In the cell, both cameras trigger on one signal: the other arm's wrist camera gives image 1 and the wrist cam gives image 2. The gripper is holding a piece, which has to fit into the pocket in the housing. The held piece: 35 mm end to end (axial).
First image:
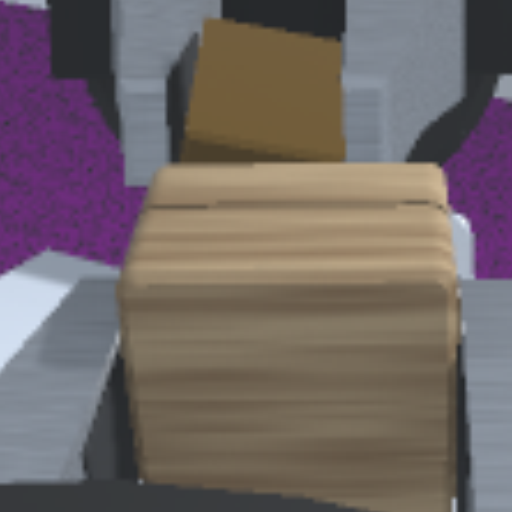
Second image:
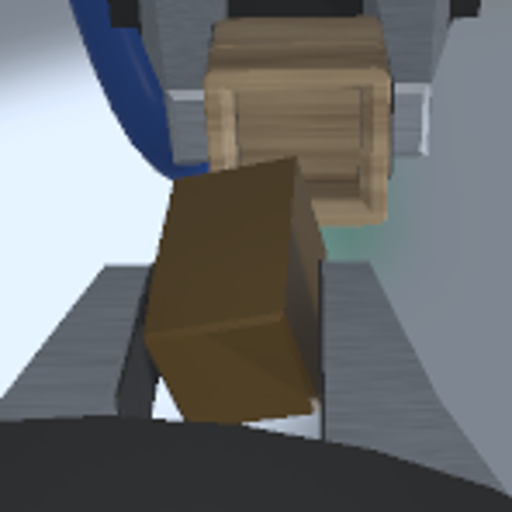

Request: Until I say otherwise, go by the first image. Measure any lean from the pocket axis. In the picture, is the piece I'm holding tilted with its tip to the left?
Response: No
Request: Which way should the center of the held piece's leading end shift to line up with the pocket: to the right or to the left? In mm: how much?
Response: Right, 7 mm
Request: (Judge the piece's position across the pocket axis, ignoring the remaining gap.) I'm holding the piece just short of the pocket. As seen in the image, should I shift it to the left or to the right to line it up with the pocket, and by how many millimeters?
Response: To the right, 7 mm
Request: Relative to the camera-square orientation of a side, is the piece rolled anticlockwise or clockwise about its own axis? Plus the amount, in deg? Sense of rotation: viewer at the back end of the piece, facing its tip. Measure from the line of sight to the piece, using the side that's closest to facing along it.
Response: Anticlockwise, 6 degrees
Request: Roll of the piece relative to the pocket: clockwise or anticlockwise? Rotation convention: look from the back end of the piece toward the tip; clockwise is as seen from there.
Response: Anticlockwise
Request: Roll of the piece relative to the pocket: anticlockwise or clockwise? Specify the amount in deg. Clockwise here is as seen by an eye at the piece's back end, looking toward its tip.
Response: Anticlockwise, 13 degrees
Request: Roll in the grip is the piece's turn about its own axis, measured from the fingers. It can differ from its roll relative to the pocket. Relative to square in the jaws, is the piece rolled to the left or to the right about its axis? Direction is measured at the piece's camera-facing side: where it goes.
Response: Right
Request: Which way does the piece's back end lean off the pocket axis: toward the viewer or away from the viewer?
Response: Toward
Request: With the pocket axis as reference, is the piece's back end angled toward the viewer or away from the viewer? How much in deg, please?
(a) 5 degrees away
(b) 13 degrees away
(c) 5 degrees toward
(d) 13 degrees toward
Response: c
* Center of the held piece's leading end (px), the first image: (251, 215)
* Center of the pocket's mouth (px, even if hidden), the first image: (301, 293)
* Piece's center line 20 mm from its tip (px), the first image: (256, 137)
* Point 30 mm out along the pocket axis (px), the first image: (311, 177)
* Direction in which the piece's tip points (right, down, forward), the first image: [0.10, 0.49, -0.87]
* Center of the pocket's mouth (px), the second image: (298, 152)
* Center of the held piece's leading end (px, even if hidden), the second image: (252, 213)
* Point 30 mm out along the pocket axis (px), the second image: (295, 254)
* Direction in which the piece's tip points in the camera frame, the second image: [-0.02, -0.62, 0.79]
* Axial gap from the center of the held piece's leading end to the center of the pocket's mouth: 19 mm
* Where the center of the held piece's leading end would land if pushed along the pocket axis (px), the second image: (258, 154)
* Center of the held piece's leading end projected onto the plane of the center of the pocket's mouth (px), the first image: (238, 292)
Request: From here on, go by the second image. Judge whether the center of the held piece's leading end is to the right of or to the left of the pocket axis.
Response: Left
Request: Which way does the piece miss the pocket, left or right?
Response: left
